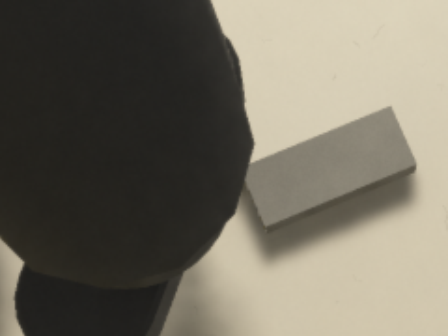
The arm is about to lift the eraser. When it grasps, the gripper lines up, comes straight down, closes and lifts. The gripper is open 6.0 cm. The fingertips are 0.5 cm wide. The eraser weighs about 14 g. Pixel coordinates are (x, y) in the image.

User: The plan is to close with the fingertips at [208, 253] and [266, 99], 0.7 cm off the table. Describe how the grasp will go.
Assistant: It slips out as the fingers close.
